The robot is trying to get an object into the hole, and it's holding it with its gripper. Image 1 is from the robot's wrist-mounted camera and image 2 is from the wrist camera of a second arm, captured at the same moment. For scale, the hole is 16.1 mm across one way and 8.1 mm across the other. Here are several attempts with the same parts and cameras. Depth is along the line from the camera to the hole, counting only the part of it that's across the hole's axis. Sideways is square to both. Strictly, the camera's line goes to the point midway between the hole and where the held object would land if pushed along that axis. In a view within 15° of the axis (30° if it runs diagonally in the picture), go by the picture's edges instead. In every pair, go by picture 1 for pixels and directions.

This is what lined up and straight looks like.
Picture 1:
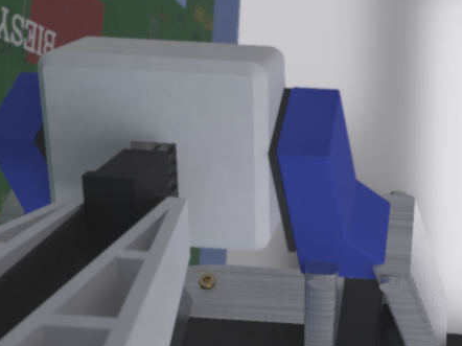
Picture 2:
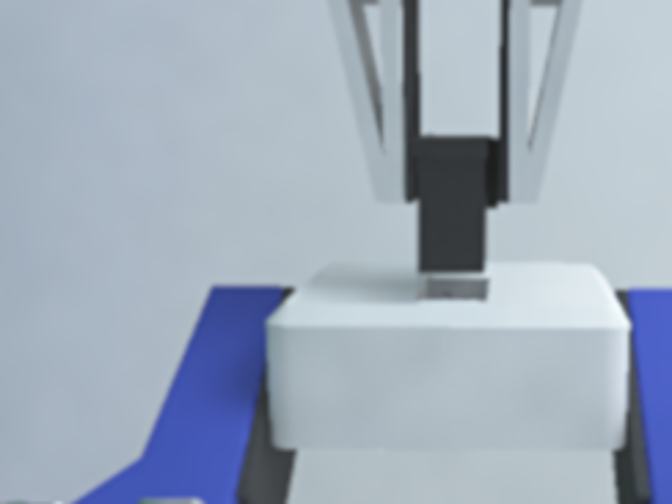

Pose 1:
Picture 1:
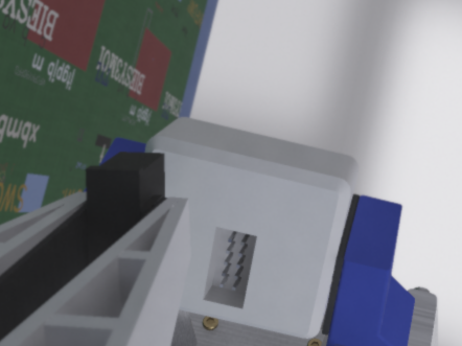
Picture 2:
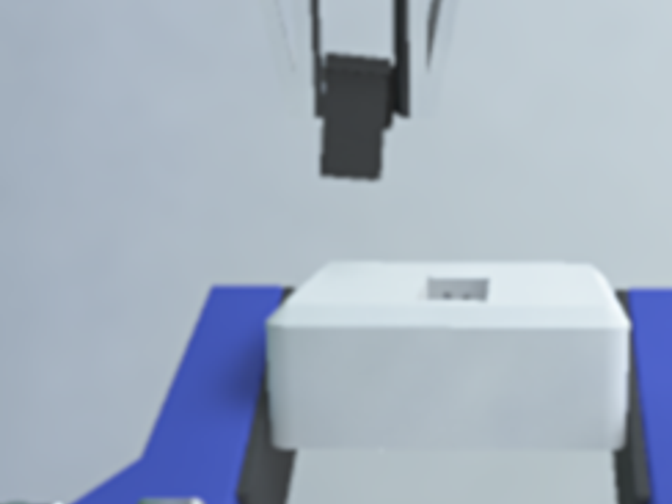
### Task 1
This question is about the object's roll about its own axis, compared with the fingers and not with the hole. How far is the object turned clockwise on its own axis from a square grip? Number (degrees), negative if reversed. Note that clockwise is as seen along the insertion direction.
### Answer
0

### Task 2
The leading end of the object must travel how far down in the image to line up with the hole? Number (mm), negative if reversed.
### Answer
19.6

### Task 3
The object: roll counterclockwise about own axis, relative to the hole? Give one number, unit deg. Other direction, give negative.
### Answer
11

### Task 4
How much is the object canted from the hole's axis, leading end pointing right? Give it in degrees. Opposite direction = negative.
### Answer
-5

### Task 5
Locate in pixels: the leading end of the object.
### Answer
(143, 195)

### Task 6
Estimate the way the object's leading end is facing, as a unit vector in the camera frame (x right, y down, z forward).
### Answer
[-0.05, -0.17, 0.98]

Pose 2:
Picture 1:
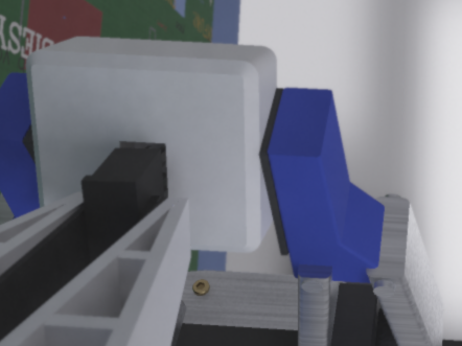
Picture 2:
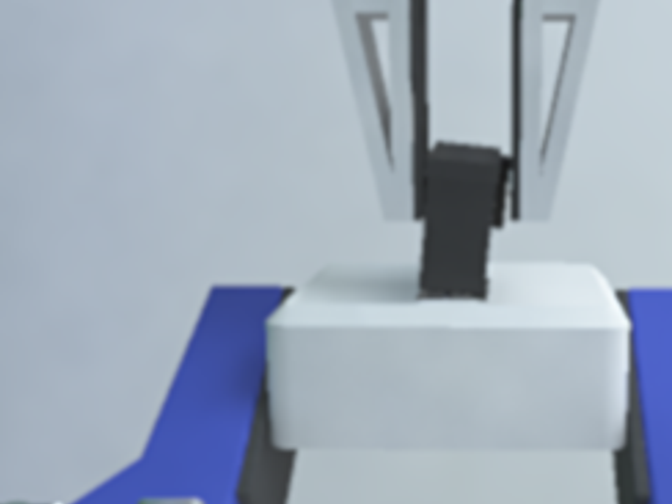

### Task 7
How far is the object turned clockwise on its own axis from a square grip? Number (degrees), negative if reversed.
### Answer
0

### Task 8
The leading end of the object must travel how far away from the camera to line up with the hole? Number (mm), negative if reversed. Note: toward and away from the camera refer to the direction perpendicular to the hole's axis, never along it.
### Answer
0.0

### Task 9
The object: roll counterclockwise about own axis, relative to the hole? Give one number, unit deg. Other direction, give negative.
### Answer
0

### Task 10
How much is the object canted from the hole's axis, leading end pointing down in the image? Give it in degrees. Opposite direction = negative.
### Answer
-7

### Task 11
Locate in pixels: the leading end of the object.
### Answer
(142, 189)

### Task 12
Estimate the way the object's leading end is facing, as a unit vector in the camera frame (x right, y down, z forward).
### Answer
[-0.05, -0.34, 0.94]

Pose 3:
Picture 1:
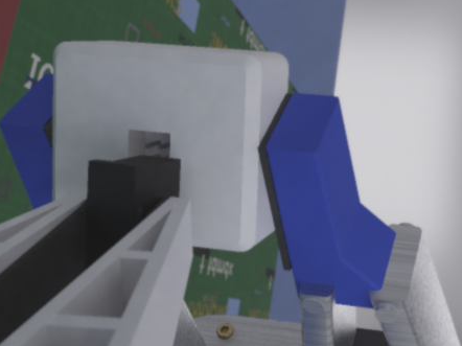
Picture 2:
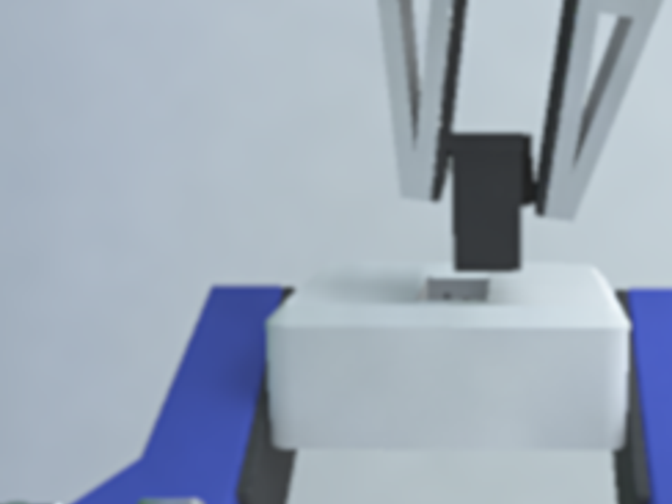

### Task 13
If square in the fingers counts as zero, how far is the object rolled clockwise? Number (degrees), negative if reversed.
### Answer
1

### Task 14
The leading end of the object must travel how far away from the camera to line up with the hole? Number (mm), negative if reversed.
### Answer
2.2

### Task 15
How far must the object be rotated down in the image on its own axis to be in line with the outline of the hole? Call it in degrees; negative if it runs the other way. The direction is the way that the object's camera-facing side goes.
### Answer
0

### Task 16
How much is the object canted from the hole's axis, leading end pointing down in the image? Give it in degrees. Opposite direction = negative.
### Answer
3

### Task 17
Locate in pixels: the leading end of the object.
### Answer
(159, 200)

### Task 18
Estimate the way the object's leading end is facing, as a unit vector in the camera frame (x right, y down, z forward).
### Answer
[0.18, -0.05, 0.98]

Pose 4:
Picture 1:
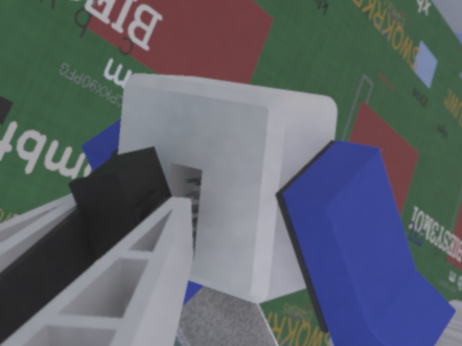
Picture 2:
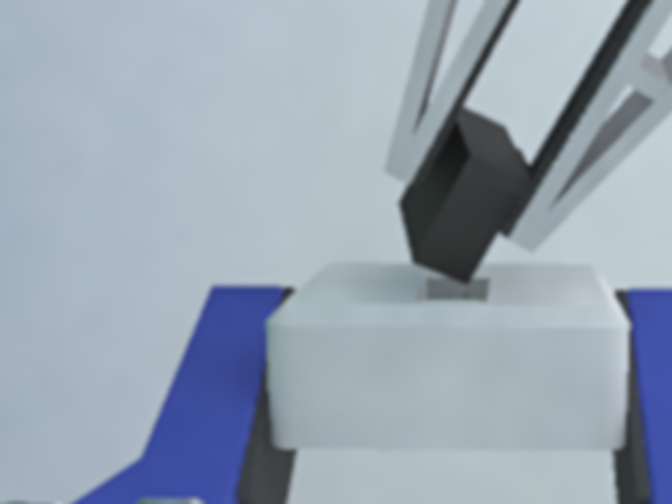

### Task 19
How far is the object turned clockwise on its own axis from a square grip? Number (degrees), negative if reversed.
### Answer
-16

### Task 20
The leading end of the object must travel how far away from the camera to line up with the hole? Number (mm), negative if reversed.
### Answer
-2.0

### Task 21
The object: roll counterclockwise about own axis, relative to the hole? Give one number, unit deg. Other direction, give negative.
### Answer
16

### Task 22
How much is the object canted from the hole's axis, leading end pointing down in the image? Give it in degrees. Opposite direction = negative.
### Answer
-20

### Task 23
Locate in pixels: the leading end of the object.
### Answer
(149, 191)

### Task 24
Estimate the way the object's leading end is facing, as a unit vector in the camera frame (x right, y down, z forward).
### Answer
[0.04, -0.28, 0.96]
